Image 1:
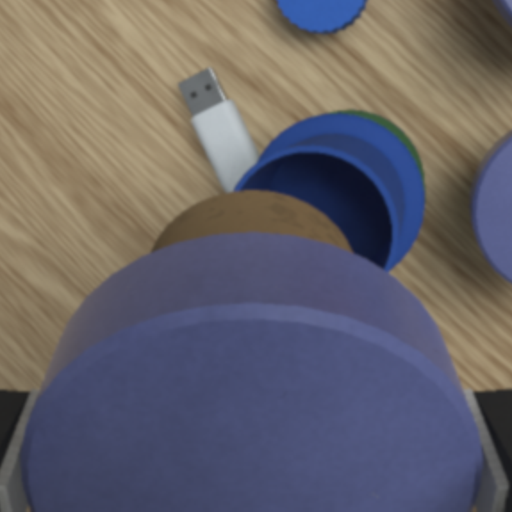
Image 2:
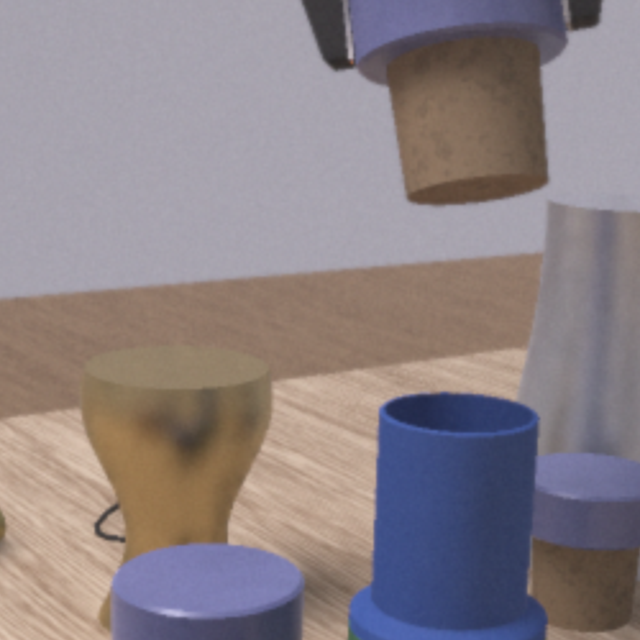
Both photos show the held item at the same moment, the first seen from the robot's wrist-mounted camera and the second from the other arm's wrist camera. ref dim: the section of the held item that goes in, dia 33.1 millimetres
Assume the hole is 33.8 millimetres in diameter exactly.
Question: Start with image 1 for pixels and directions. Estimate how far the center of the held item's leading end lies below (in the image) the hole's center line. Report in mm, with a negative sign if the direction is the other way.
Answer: -1
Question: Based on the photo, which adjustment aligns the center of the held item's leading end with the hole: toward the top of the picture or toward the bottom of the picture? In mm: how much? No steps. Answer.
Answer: down, 1 mm
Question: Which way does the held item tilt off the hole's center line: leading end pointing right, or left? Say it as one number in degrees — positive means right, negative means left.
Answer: -11.5
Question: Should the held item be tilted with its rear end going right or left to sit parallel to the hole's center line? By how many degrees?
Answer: left, 11.5°
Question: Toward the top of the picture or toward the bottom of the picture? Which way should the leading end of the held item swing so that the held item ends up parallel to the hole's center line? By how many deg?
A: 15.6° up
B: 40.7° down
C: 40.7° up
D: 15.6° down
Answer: D
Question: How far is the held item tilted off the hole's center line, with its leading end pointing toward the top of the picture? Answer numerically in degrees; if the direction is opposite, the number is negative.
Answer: 15.6
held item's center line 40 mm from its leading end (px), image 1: [251, 469]
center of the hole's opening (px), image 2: [459, 412]
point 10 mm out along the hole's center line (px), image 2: [461, 369]
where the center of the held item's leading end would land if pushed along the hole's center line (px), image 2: [465, 413]
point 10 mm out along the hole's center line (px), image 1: [302, 242]
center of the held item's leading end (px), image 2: [477, 190]
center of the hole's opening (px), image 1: [309, 233]
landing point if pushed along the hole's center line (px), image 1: [302, 231]
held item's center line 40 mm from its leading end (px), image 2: [456, 10]
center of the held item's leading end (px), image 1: [251, 287]
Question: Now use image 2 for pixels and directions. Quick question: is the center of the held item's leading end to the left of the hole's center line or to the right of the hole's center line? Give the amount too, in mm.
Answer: right, 1 mm
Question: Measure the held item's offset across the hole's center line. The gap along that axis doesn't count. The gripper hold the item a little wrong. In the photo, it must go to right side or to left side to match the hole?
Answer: Left side
